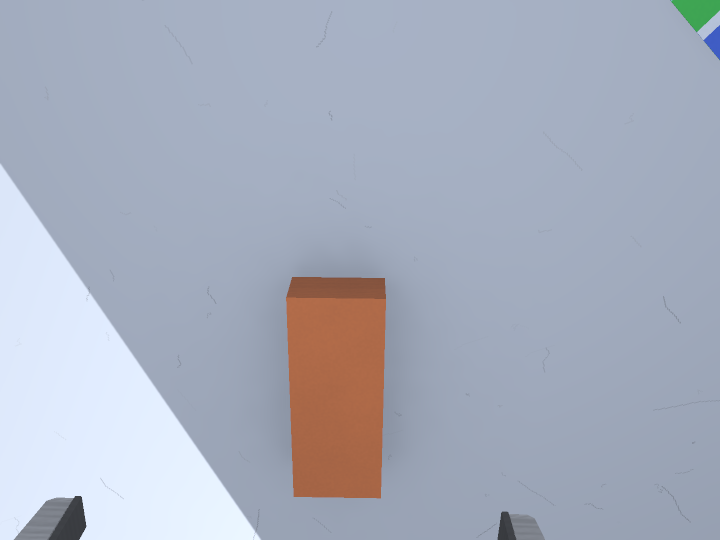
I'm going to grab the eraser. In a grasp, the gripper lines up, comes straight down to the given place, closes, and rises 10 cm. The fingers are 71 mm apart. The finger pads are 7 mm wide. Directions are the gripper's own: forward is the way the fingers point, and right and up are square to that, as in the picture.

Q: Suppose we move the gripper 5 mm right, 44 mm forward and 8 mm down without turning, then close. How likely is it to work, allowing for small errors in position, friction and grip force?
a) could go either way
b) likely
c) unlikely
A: c
